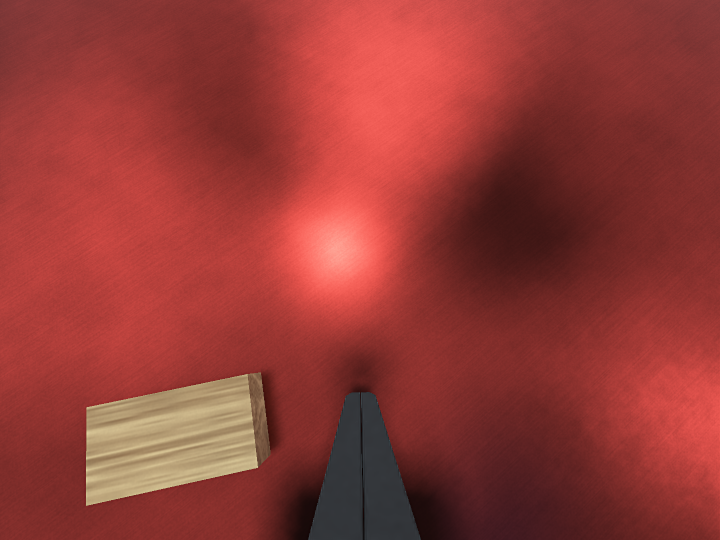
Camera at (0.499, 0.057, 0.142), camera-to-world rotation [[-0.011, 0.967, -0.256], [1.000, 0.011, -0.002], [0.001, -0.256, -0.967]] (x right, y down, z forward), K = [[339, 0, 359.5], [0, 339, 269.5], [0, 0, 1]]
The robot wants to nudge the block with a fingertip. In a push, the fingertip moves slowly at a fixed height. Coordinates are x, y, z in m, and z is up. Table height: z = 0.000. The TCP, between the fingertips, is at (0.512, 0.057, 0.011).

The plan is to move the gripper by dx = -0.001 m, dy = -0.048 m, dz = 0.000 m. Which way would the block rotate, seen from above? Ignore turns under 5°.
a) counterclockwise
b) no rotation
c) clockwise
a

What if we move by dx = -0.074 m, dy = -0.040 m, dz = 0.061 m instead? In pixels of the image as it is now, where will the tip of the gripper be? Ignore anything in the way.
(202, 99)

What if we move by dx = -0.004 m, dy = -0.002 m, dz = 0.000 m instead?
(355, 384)

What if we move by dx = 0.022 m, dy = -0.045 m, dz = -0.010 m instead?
(240, 455)
